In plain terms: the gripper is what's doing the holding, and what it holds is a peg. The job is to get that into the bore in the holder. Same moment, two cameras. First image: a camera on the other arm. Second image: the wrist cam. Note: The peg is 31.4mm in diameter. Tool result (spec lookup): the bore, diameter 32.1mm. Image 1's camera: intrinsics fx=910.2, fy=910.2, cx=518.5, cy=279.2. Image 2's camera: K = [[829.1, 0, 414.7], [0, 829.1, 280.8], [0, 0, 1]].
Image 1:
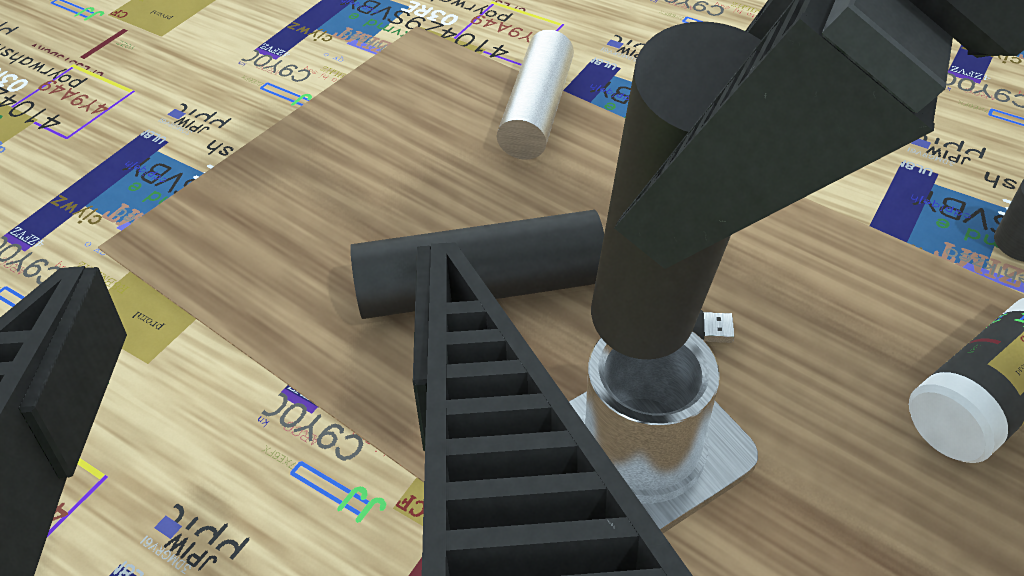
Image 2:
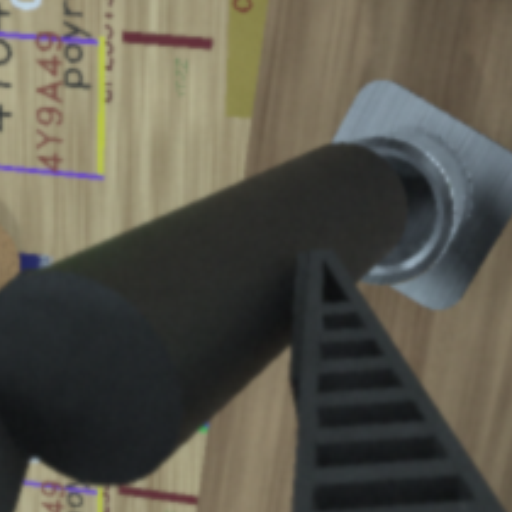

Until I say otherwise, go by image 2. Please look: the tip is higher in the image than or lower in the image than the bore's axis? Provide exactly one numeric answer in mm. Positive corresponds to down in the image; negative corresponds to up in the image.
-5.0
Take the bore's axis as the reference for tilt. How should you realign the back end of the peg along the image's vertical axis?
Tilt it up
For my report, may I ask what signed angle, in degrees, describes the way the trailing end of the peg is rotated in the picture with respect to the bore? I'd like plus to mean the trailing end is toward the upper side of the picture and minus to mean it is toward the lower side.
-7.1°
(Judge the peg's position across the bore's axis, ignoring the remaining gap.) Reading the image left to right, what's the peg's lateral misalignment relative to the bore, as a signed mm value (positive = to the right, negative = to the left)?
-3.3 mm
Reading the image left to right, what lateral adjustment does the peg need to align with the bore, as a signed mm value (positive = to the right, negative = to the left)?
+3.3 mm
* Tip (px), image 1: x=642, y=312
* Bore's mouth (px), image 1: x=653, y=368
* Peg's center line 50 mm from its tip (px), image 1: x=669, y=220
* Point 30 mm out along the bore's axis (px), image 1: x=662, y=310
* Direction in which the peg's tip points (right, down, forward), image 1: [-0.02, 0.50, 0.87]
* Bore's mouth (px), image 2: x=379, y=212
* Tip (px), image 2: x=346, y=205
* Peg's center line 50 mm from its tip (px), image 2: x=255, y=266
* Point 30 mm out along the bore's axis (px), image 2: x=360, y=226
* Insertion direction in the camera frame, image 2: [0.12, -0.20, 0.97]
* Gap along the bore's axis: 30.1 mm
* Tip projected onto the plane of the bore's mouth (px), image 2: x=368, y=194
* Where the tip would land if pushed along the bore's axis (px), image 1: x=635, y=370
